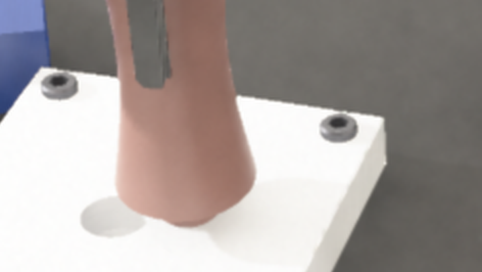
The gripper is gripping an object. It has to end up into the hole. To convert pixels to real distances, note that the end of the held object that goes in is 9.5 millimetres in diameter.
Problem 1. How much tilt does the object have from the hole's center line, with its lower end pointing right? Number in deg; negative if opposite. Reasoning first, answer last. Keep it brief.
Lower end at x=189, y=208
30 mm back along its center line: x=171, y=43
If it were straight, that would be at x=173, y=37
The difference has a component of 2.7 px left
At about 7.21 px/mm, that's 2.7 / 7.21 = 0.4 mm
Its back end leans asin(0.4 / 30) = 1° that way, so its lower end points right
Answer: +1

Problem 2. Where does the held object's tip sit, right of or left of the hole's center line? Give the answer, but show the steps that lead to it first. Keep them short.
Lower end at x=189, y=208, hole at x=114, y=216
Gap along the axis ≈ 0.4 mm
Pushed straight in, it lands at x=189, y=209
Its miss has a component of 75.1 px right
Scale that way ≈ 6.9 px/mm
Offset = 75.1 / 6.9 = 10.9 mm
Answer: Right

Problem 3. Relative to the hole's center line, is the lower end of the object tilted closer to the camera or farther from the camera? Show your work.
If it were straight, the object would be seen about 53° from end-on
It's seen about 50° from end-on
Its back end leans 53 - 50 = 3° closer to the camera, so its lower end points farther from the camera
Answer: Farther
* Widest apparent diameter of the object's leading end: 62 px
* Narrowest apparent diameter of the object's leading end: 39 px
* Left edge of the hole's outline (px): x=79, y=220
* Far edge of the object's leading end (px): x=186, y=188
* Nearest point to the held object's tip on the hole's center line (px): x=114, y=214
